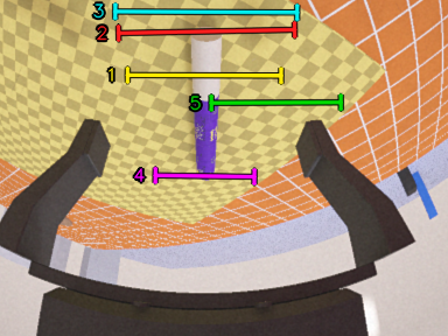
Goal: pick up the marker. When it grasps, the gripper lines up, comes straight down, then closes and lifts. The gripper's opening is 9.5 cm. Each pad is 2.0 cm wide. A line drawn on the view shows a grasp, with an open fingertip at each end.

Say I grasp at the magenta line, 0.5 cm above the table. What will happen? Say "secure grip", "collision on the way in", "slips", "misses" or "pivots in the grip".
misses
